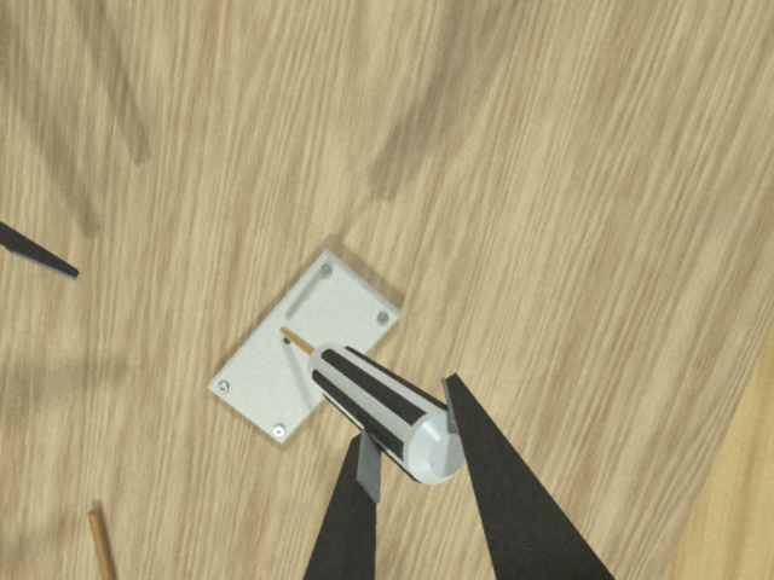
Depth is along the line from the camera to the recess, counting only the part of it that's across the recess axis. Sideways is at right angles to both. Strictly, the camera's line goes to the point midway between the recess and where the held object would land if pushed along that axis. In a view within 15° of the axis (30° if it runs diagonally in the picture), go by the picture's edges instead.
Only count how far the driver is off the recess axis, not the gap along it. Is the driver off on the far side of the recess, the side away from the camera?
No

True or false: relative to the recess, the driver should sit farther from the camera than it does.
True

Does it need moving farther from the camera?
Yes.

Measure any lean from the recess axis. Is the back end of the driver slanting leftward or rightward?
It slants rightward.

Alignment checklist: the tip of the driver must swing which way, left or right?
right

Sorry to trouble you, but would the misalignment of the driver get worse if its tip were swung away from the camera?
Yes

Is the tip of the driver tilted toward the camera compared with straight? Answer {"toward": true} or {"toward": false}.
{"toward": false}

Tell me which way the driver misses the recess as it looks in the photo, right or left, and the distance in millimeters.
Left, 3.7 millimeters

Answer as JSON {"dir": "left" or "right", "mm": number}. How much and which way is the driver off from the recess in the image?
{"dir": "left", "mm": 3.7}

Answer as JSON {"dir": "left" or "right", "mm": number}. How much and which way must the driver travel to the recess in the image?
{"dir": "right", "mm": 3.7}
